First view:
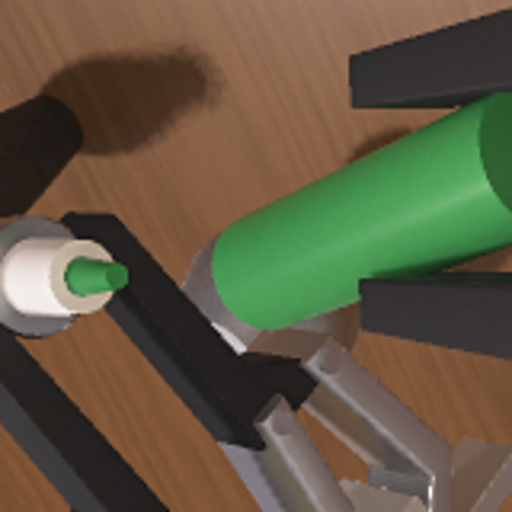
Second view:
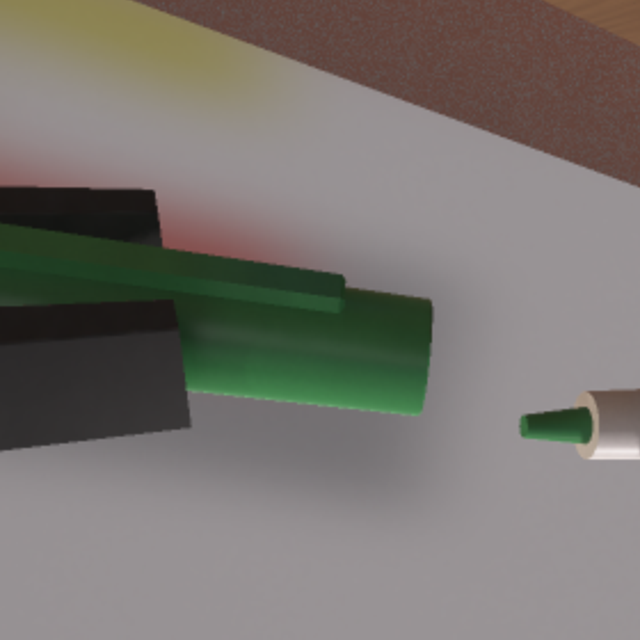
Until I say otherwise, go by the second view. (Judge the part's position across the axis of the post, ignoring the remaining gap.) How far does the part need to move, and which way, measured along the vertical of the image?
10.1 mm toward the bottom

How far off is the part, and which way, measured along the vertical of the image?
10.1 mm toward the top

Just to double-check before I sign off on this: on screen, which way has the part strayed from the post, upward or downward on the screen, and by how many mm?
Upward, 10.1 mm

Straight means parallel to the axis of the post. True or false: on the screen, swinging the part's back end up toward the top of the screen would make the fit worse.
True

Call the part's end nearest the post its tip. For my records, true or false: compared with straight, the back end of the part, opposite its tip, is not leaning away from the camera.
False

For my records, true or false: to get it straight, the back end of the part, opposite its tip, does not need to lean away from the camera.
True

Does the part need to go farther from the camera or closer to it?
Farther from the camera, by 8.6 mm.
